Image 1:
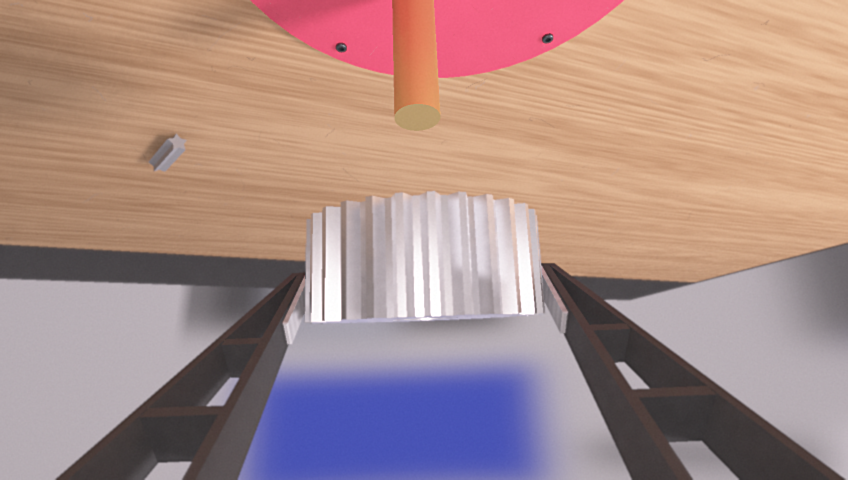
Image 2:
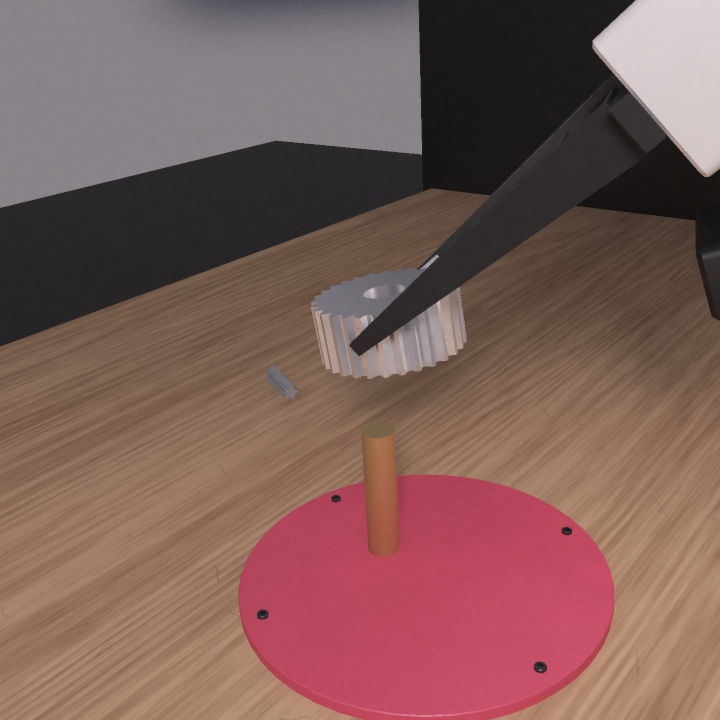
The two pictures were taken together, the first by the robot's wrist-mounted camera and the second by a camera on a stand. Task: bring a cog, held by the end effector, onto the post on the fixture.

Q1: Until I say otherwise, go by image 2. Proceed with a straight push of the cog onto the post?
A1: Not yet. Swing the cog's rear end 7.1 deg right and 2.5 deg towards the camera, pivoting on its leading end. Move the cog 7.4 mm left and 2.5 mm away from the camera. Then push it straight on.
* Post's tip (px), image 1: [417, 118]
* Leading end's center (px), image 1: [421, 225]
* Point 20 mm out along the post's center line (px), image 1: [419, 182]
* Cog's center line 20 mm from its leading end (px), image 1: [424, 309]
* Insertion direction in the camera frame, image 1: [-0.04, -0.95, 0.32]
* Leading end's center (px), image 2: [393, 348]
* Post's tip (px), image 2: [378, 430]
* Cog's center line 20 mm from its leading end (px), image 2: [385, 296]
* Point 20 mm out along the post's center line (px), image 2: [375, 383]
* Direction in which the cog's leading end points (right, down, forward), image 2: [0.17, 0.92, 0.36]
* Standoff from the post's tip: 35.1 mm
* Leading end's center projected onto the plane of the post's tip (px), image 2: [397, 432]
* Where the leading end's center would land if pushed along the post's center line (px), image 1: [416, 100]
